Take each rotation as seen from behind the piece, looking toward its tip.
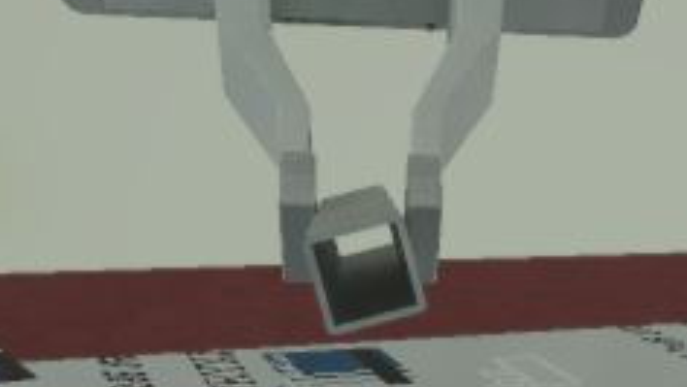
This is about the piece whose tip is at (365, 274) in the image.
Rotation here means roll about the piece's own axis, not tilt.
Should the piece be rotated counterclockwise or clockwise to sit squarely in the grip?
Counterclockwise
